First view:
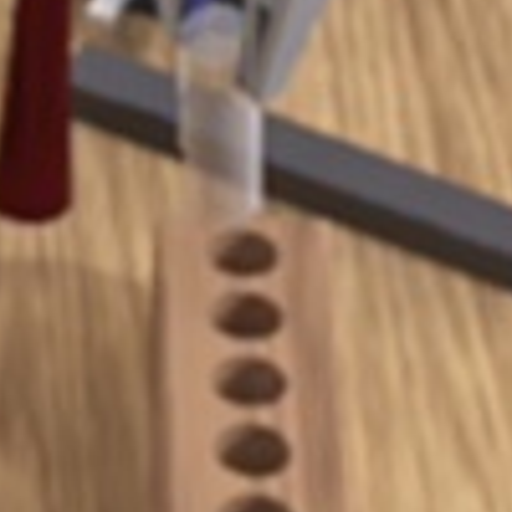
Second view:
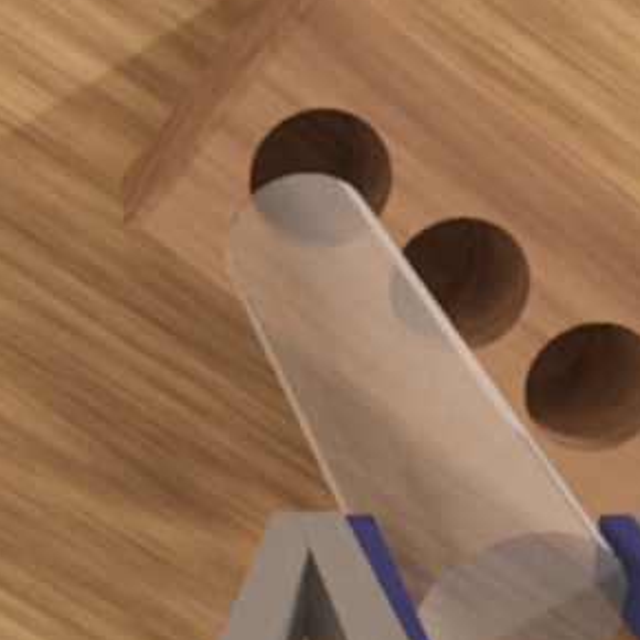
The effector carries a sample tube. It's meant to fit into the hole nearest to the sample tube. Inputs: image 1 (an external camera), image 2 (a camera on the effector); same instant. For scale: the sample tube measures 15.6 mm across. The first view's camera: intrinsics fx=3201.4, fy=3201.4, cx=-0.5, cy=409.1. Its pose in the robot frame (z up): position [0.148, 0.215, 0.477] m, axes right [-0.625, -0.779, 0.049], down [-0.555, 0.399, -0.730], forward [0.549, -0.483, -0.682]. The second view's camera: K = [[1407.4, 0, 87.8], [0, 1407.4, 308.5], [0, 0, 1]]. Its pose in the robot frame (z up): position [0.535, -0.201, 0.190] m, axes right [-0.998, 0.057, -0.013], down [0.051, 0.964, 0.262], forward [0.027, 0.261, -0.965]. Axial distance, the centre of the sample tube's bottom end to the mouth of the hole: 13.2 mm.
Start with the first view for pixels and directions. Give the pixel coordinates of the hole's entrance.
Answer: (242, 253)
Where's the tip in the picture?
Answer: (222, 201)
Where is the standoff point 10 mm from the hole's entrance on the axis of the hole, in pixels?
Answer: (247, 217)
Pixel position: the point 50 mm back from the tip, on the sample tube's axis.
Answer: (218, 59)
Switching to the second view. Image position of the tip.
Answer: (295, 238)
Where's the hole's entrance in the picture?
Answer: (320, 179)
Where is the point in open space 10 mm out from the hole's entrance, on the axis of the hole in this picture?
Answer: (334, 196)
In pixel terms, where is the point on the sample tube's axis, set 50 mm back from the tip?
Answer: (478, 551)
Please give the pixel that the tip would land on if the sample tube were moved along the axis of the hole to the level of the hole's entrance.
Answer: (280, 213)
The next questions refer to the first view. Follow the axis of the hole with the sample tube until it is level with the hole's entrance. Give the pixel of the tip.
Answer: (216, 248)
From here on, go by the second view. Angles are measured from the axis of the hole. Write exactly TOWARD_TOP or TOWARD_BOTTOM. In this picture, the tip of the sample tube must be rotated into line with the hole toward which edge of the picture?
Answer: TOWARD_BOTTOM
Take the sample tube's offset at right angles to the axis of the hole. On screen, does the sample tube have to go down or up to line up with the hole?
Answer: Up
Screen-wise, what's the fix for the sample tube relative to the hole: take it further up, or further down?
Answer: Take it further up on the screen.
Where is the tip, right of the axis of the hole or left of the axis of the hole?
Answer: Left
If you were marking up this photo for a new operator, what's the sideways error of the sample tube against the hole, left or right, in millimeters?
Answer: Left, 4.3 mm
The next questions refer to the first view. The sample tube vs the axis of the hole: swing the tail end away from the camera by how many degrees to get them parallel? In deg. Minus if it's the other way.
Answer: 17
